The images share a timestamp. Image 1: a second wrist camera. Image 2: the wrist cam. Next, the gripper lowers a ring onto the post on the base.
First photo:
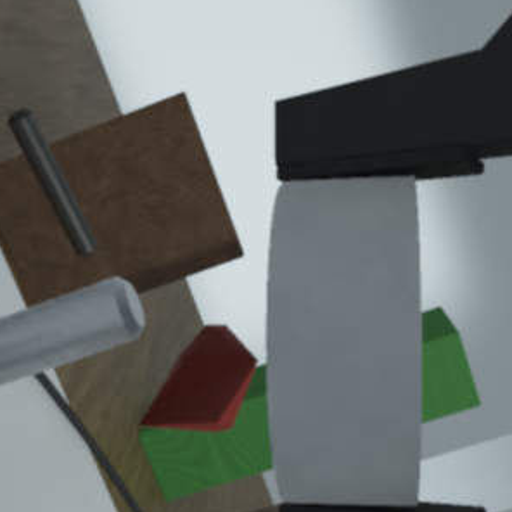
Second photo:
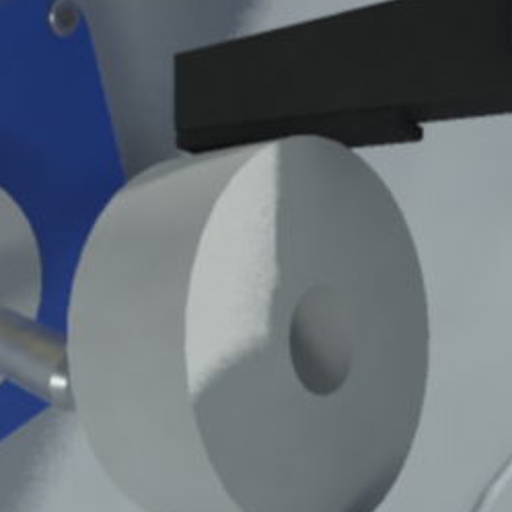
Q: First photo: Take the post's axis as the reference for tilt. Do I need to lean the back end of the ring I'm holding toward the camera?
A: No.

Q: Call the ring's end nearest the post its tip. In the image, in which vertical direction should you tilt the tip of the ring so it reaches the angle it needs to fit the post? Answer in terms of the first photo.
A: Down

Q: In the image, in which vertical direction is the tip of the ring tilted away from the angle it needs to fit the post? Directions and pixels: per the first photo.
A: Up

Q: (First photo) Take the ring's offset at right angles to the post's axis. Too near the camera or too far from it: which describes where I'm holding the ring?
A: Too near the camera.

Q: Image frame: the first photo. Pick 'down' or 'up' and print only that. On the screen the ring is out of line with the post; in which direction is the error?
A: down

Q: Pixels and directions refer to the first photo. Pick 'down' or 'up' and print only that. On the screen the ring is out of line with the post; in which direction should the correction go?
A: up

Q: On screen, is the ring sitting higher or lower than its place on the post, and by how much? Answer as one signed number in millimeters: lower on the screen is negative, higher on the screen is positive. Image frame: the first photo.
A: -10.1 mm
